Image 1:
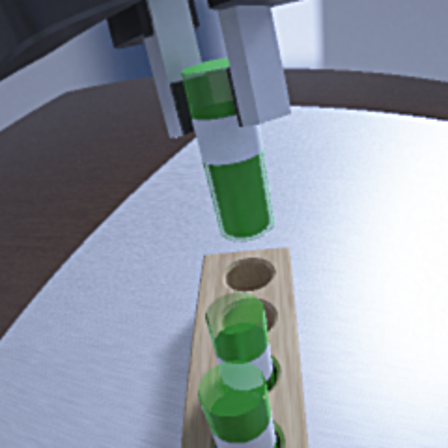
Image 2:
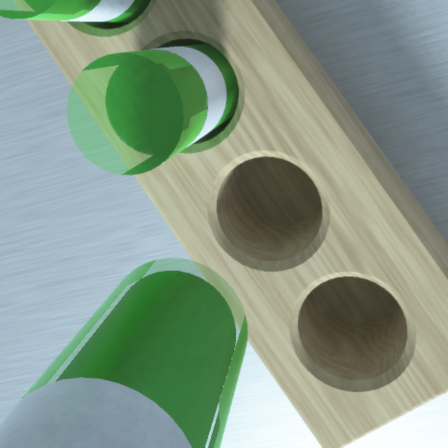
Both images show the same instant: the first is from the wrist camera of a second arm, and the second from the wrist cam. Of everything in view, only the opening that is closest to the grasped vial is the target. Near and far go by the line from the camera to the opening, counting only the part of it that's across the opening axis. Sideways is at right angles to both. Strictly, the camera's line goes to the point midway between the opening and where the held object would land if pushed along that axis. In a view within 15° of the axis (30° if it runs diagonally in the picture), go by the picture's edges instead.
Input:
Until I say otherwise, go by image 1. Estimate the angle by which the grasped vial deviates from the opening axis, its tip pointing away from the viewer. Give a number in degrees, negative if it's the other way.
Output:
-1
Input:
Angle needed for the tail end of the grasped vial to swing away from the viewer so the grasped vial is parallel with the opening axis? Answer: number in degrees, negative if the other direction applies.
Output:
-1
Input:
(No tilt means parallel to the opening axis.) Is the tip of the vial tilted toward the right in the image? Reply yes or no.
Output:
yes
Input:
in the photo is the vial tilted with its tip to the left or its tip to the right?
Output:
right
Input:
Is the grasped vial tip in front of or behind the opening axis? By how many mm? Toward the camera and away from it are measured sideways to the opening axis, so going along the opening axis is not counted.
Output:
in front, 2.2 mm
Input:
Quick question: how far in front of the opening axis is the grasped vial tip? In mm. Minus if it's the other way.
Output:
+2.2
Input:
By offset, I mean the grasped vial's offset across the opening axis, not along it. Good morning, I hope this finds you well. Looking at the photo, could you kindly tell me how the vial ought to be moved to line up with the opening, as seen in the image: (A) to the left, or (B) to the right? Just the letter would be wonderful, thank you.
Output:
A
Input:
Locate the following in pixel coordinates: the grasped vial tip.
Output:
(247, 228)
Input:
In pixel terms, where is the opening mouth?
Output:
(247, 318)
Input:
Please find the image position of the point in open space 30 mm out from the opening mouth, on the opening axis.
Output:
(239, 269)
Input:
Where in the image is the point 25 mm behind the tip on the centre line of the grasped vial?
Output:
(236, 172)
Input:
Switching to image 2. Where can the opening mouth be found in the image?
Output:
(267, 211)
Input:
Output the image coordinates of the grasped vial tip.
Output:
(178, 325)
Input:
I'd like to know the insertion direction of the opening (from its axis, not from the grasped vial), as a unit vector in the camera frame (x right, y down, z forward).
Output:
[0.18, -0.09, 0.98]
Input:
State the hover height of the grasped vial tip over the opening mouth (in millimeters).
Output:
51.6 mm
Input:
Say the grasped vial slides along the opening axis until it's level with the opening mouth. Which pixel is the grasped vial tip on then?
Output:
(243, 219)
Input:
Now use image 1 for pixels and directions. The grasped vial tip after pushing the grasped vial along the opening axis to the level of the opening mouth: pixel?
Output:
(260, 319)
